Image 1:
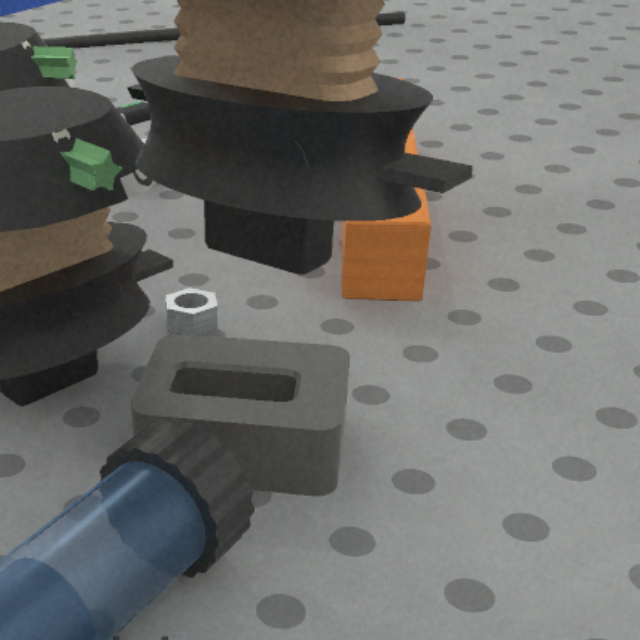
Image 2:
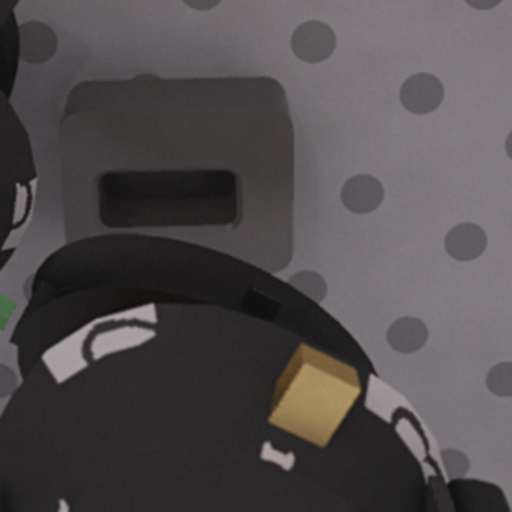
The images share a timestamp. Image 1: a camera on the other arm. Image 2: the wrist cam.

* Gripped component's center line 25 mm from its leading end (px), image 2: (211, 391)
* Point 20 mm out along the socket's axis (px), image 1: (233, 293)
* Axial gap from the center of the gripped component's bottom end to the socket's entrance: 31 mm
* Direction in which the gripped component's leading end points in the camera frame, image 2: [0.00, -0.27, 0.96]
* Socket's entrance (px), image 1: (233, 380)
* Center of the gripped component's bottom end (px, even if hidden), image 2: (208, 307)
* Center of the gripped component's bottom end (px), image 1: (266, 253)
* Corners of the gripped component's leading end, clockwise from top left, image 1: (203, 246), (233, 233), (331, 260), (302, 276)
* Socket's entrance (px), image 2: (167, 201)
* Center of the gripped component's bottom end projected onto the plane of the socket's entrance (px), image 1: (262, 394)

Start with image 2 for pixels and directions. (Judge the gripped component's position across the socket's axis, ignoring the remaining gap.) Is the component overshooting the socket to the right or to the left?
right

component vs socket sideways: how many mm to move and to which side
7 mm, left
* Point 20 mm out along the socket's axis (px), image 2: (166, 253)
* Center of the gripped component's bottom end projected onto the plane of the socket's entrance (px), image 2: (204, 221)

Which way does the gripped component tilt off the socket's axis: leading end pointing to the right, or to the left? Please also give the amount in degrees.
0.0 degrees

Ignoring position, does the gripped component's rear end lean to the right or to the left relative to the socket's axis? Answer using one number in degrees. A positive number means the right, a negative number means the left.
0.0

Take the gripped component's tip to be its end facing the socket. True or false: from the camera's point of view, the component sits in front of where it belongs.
False

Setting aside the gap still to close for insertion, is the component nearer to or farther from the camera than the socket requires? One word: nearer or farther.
farther
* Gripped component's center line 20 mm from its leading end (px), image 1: (269, 146)

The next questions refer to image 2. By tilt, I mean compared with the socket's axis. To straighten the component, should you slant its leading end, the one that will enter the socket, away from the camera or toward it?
toward

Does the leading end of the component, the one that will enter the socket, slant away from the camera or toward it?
away

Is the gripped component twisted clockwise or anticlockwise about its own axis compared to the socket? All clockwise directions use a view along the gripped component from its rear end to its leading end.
Clockwise

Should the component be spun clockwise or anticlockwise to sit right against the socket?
anticlockwise
